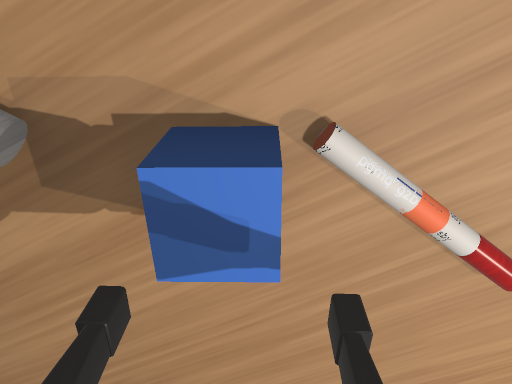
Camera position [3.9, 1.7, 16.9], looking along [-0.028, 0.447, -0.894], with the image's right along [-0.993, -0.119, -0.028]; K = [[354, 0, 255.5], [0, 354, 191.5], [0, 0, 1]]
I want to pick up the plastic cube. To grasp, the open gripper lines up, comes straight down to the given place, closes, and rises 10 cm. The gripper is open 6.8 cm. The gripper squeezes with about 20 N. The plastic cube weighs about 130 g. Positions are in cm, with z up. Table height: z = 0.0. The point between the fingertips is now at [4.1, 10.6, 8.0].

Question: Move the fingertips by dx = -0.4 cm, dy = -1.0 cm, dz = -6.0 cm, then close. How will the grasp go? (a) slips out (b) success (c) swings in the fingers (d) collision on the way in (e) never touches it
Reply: d
